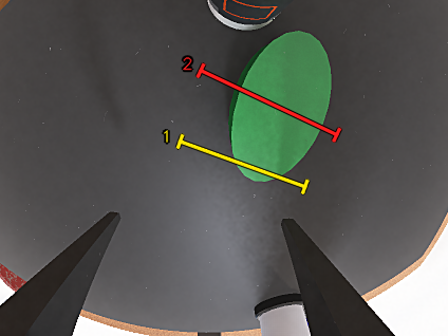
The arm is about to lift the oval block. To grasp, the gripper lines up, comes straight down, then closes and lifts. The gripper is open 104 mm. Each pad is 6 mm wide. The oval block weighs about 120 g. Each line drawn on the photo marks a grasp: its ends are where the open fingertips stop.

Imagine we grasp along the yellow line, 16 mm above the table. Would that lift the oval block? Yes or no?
No
